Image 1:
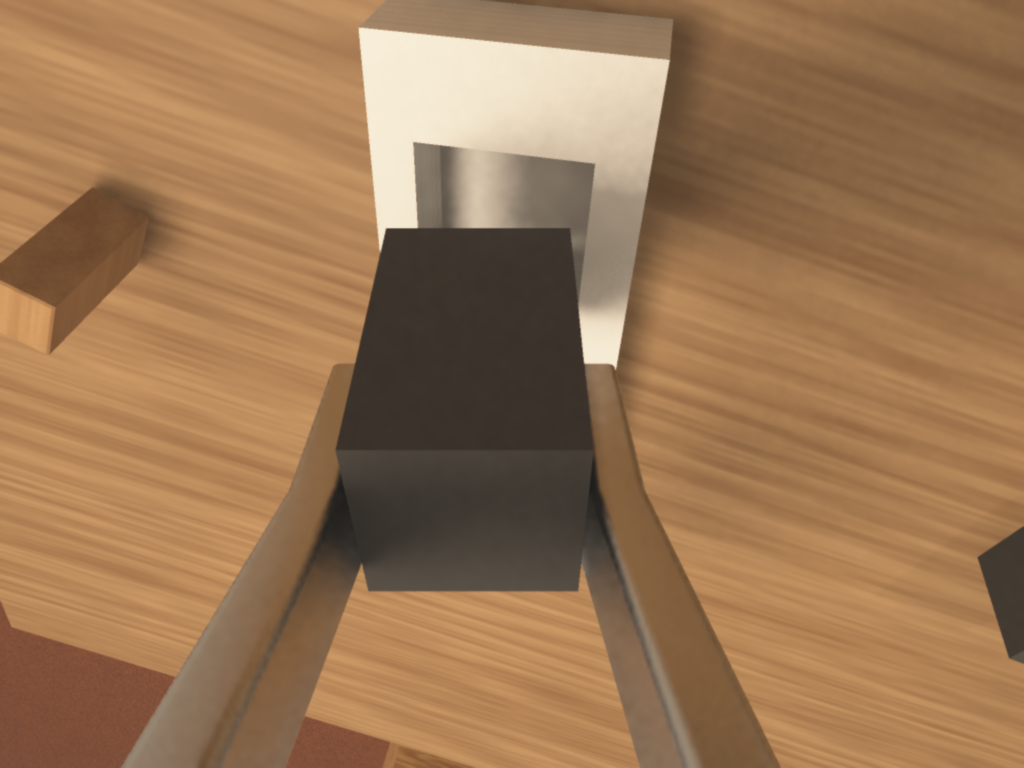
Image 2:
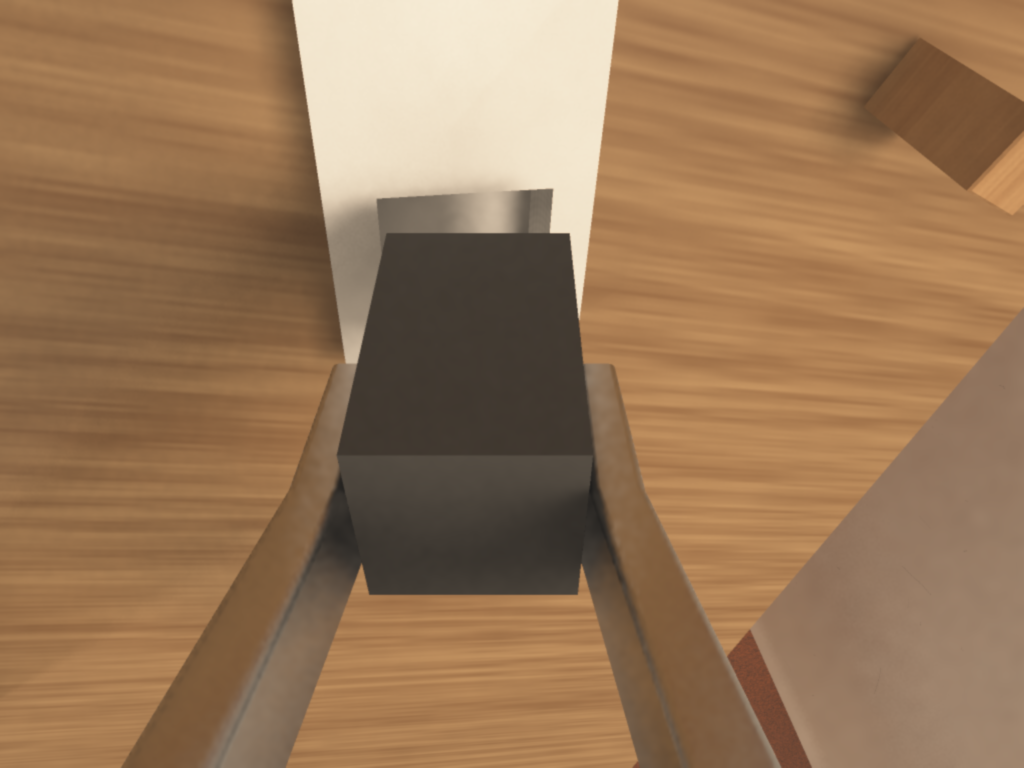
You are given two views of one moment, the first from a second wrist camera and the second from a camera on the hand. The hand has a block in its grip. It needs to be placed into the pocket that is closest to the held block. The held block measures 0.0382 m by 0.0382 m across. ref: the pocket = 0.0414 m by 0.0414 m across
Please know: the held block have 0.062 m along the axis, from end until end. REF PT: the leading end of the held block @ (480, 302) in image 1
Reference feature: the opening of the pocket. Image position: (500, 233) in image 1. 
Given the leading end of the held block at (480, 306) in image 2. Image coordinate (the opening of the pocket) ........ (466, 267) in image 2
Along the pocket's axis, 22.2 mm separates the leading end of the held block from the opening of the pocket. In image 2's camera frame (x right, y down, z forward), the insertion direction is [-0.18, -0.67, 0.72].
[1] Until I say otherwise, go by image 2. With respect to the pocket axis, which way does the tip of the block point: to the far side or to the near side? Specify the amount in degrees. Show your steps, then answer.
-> If it were straight, the block would be seen about 38° from end-on
It's seen about 37° from end-on
Its back end leans 38 - 37 = 1° to the near side, so its tip points to the far side
=> far side, 1°
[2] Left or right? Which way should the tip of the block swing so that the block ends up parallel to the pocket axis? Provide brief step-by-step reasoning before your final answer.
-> Tip at (480, 306)
50 mm back along its center line: (472, 477)
If it were straight, that would be at (523, 474)
The difference has a component of 50.1 px left
At about 5.62 px/mm, that's 50.1 / 5.62 = 8.9 mm
Its back end leans asin(8.9 / 50) = 10° that way, so its tip points right
=> left
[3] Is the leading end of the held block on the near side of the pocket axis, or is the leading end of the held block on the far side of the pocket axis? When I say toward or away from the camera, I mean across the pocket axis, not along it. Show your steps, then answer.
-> Image 2: tip at (480, 306), pocket at (466, 267)
Image 1: tip at (480, 302), pocket at (500, 233)
Let g be the gap along the axis, d the offset away from image 2's camera, and s the offset to the right in image 2
s ≈ 1.0 mm
In image 2 it looks 9.1 mm out along the axis: 0.57 g + 0.82 d = 9.1
In image 1 it looks 15.9 mm out along the axis: 0.55 g - 0.74 d + 0.39 s = 15.9
Solving: g = 22.3 mm, d = -4.4 mm
=> near side
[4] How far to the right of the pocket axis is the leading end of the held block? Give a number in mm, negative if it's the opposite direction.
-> 1.0
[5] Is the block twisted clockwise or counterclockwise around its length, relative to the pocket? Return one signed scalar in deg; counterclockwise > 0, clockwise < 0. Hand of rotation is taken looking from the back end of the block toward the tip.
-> 2
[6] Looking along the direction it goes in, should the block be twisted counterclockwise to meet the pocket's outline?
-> No.
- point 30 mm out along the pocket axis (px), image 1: (473, 306)
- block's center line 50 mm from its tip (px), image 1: (472, 473)
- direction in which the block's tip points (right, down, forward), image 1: [0.00, -0.68, 0.73]
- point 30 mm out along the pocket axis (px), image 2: (485, 344)
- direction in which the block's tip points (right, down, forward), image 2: [0.00, -0.68, 0.73]
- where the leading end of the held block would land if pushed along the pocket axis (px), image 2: (467, 252)
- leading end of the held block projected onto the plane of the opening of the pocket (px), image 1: (499, 249)
